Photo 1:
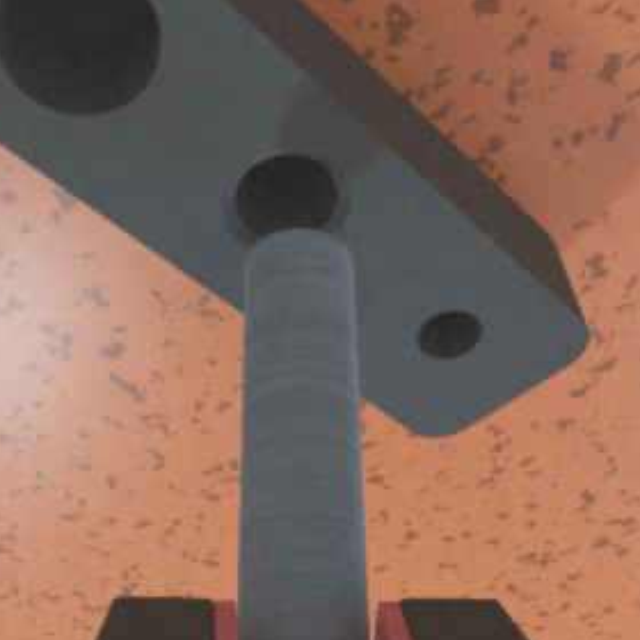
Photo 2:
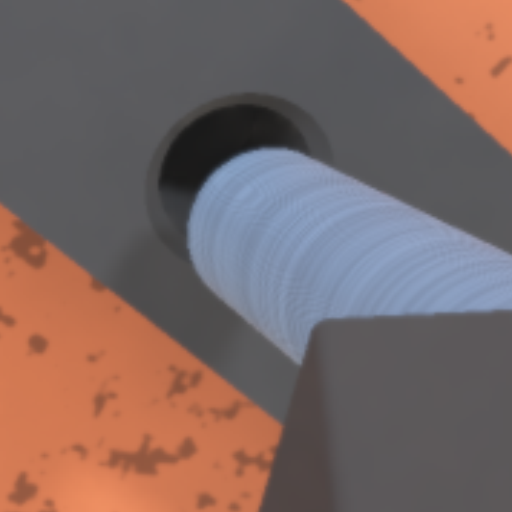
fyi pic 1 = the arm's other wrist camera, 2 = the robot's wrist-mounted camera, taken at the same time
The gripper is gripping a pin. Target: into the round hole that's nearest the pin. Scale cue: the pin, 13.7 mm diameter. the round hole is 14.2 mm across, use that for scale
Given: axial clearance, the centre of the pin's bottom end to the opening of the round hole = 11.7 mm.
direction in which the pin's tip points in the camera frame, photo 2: [-0.11, -0.18, 0.98]

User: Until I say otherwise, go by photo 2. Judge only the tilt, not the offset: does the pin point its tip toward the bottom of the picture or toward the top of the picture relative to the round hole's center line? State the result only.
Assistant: down

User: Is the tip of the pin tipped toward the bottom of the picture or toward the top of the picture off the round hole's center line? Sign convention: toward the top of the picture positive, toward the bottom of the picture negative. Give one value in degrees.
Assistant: -11
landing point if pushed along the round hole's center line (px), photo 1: (292, 211)

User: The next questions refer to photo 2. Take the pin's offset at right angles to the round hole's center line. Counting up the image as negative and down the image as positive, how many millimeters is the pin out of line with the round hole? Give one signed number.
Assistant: -0.8 mm
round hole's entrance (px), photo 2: (240, 184)
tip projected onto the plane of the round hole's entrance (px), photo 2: (231, 177)
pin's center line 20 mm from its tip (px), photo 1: (300, 395)
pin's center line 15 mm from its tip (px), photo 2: (336, 274)
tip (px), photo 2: (268, 230)
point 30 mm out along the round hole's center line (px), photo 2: (351, 342)
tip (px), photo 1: (298, 265)
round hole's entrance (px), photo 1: (286, 206)

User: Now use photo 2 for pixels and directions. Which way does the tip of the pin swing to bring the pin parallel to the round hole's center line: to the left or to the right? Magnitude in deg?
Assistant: 2° right

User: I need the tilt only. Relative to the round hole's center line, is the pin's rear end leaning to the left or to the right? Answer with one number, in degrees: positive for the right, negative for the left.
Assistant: +2
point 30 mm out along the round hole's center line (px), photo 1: (302, 359)

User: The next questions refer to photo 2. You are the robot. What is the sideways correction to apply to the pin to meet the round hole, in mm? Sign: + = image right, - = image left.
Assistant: +0.9 mm

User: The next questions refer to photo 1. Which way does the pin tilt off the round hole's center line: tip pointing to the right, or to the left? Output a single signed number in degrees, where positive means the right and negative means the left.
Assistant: +4

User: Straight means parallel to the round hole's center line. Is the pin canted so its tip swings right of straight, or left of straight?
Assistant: Right
